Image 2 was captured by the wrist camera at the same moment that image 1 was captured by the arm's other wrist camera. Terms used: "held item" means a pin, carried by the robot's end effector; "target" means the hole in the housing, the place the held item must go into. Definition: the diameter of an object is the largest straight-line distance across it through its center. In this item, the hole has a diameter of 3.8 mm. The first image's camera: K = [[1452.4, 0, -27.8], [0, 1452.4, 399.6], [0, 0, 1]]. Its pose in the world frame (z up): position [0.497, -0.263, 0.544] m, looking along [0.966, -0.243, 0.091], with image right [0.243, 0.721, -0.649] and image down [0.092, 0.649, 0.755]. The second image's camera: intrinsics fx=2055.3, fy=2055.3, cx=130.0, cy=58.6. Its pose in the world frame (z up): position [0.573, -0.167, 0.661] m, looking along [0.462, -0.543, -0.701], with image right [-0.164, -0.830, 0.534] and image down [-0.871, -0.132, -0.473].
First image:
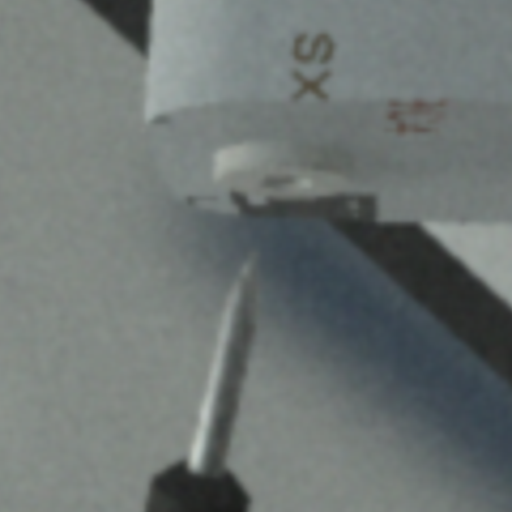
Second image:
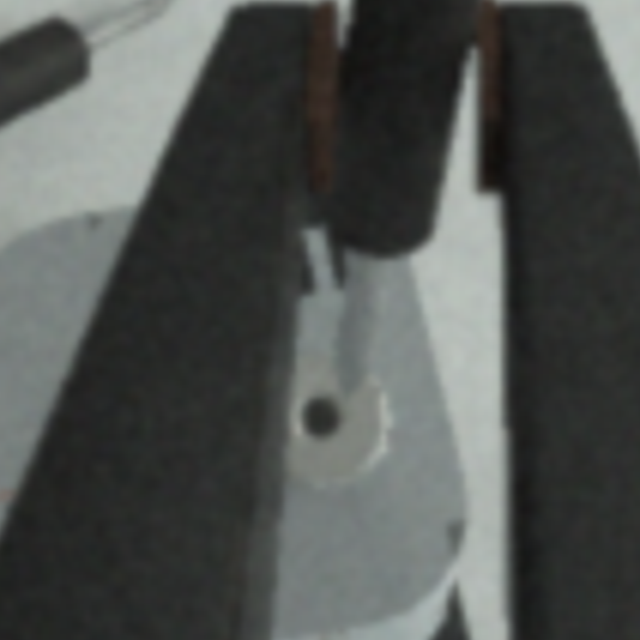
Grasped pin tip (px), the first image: (254, 251)
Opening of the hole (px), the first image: (284, 183)
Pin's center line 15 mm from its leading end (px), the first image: (219, 408)
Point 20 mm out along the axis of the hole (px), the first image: (269, 404)
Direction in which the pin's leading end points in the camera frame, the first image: [0.16, -0.94, -0.31]
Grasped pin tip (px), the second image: (346, 399)
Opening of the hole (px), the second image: (319, 415)
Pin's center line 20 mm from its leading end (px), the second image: (373, 242)
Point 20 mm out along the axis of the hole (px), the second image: (320, 342)
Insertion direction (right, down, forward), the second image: [0.08, 0.46, 0.89]
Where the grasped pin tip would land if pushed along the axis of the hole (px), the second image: (344, 421)
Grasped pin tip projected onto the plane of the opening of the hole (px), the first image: (259, 180)
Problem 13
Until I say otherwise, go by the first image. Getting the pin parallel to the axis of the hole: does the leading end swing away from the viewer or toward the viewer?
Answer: Away
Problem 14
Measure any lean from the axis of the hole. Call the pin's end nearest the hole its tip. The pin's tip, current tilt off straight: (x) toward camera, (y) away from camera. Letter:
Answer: x
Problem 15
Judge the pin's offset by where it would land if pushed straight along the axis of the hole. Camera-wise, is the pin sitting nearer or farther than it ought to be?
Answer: nearer
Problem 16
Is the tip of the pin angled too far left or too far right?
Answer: Too far right
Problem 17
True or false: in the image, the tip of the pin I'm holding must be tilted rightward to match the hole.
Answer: False
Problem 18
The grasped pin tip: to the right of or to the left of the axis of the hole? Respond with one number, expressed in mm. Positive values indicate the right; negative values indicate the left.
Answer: -2.2
